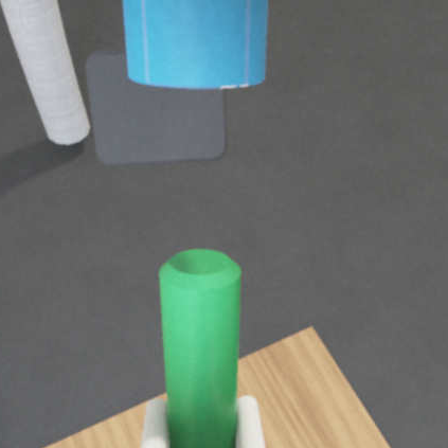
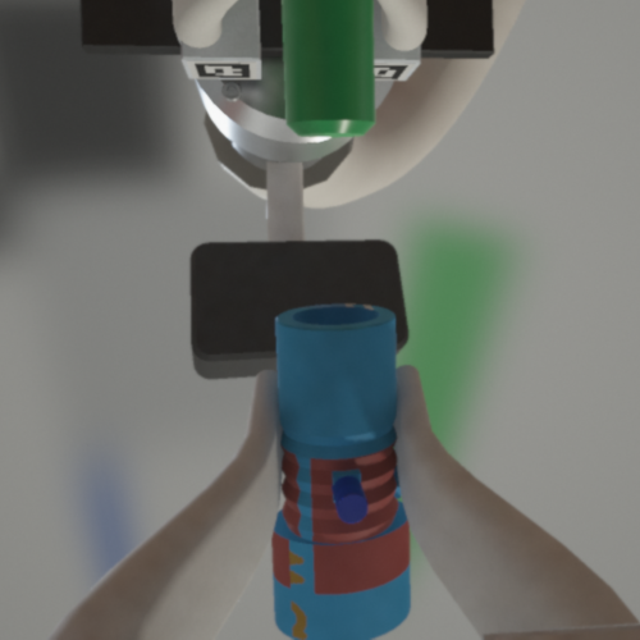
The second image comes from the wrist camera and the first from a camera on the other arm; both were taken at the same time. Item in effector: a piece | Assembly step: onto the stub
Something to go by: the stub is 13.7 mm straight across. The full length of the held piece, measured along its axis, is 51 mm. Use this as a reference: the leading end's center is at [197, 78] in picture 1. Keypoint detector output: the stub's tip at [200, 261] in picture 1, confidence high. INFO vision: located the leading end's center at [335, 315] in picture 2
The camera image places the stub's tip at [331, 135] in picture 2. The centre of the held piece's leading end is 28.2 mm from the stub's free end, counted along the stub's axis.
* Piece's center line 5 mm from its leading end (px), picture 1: [196, 38]
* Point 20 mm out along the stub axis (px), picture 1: [198, 138]
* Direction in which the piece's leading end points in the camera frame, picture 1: [-0.03, 0.86, 0.51]
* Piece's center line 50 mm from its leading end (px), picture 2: [343, 606]
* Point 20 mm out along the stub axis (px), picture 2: [334, 264]
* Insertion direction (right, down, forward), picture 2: [-0.02, -0.99, -0.12]
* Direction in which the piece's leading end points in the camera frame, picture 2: [-0.02, -0.99, -0.12]
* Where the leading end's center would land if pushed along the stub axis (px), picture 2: [331, 135]
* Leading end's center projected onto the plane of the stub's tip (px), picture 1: [200, 261]
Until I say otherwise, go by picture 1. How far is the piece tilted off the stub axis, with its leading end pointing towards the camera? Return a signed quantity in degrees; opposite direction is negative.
0
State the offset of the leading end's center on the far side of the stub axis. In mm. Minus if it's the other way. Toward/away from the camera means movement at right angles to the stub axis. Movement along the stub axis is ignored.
0.0
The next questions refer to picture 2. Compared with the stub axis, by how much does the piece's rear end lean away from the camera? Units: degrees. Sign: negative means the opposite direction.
0
